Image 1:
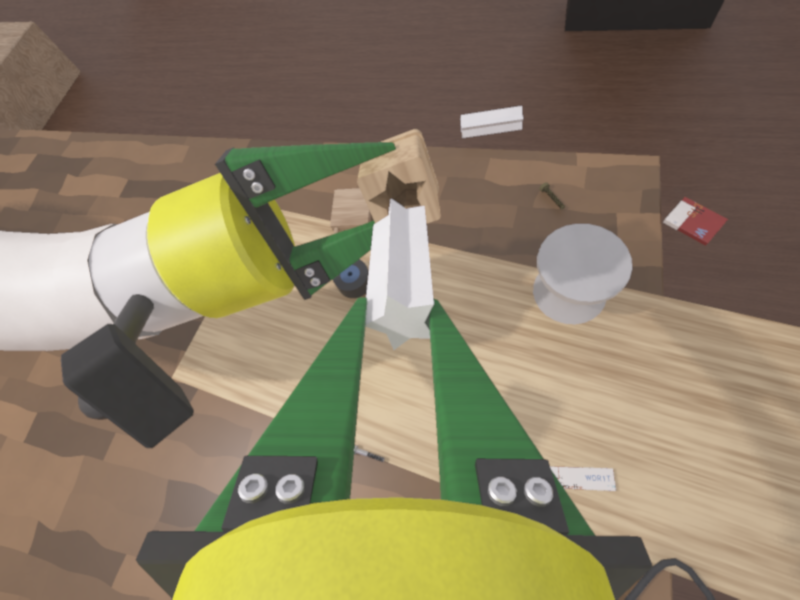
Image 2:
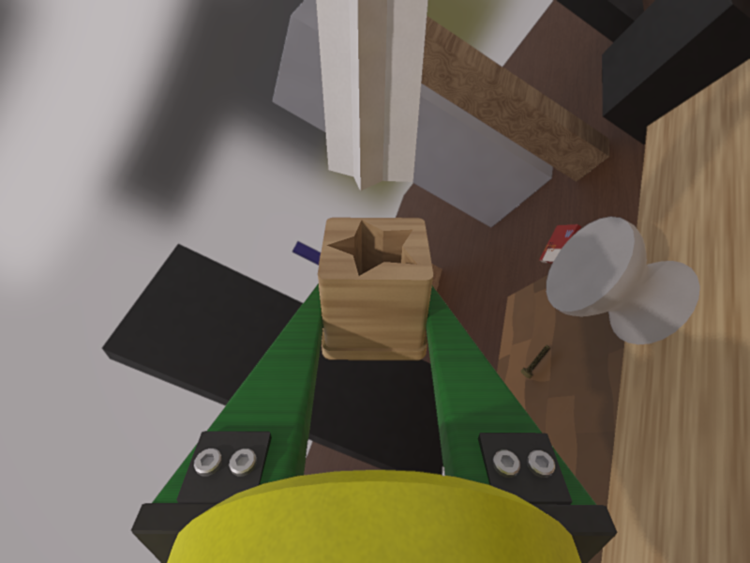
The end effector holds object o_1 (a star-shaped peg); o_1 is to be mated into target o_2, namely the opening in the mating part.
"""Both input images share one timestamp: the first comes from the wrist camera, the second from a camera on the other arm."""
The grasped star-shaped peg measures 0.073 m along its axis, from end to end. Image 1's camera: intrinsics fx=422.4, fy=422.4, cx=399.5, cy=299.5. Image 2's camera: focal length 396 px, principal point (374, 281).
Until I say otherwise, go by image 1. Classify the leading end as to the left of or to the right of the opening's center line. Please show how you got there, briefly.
Leading end at (402, 222), opening at (400, 199)
Gap along the axis ≈ 28.3 mm
Pushed straight in, it lands at (402, 197)
Its miss has a component of 2.0 px to the right
Scale that way ≈ 1.84 px/mm
Offset = 2.0 / 1.84 = 1.1 mm
=> right
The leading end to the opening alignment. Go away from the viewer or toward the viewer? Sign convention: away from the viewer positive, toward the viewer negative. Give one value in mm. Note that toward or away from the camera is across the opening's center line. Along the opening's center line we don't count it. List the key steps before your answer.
Image 1: leading end at (402, 222), opening at (400, 199)
Image 2: leading end at (373, 169), opening at (375, 245)
Let g be the gap along the axis, d the offset away from image 1's camera, and s the offset to the right in image 1
s ≈ 1.1 mm
In image 1 it looks 11.1 mm out along the axis: 0.43 g + 0.9 d = 11.1
In image 2 it looks 23.5 mm out along the axis: 0.8 g - 0.2 d + 0.56 s = 23.5
Solving: g = 28.3 mm, d = -1.2 mm
=> 1.2
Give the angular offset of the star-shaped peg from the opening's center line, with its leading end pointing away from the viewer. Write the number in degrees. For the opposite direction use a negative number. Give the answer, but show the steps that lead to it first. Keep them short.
Leading end at (402, 222)
50 mm back along its center line: (402, 284)
If it were straight, that would be at (402, 284)
The difference has a component of 0.0 px toward the viewer
At about 2.01 px/mm, that's 0.0 / 2.01 = 0.0 mm
Its rear end leans asin(0.0 / 50) = 0° that way
=> 0
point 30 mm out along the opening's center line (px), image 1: (399, 226)
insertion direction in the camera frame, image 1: [0.00, -0.63, 0.78]
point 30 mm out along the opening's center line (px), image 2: (376, 166)
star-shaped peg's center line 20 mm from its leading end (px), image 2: (374, 102)
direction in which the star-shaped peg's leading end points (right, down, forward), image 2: [-0.01, 0.74, 0.67]
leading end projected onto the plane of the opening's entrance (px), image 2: (373, 243)
